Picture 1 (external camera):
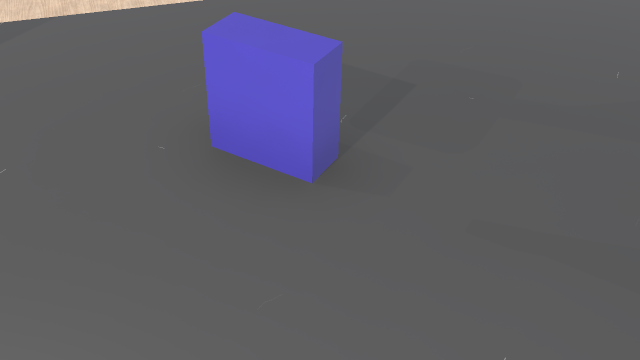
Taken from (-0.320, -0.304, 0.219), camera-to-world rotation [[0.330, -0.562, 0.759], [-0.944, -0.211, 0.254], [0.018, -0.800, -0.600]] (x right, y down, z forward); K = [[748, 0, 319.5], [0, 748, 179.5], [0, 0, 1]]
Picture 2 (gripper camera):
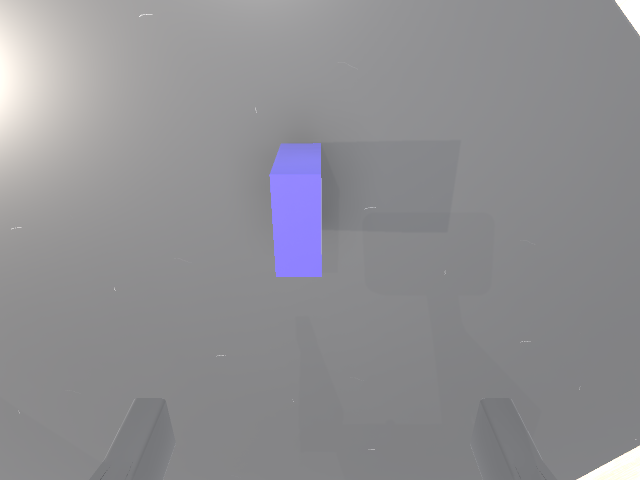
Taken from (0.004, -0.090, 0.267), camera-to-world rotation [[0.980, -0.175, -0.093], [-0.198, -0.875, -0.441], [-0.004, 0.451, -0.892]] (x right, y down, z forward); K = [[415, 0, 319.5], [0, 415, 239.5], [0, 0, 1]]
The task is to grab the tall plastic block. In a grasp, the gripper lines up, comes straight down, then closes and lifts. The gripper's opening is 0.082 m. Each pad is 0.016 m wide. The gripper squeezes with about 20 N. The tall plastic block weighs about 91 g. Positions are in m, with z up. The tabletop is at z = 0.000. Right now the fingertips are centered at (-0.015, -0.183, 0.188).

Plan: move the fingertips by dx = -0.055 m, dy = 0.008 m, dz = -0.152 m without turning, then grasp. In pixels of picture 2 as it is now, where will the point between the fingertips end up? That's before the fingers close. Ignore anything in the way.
(229, 211)

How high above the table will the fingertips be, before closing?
0.036 m

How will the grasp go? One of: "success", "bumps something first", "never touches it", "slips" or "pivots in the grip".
bumps something first
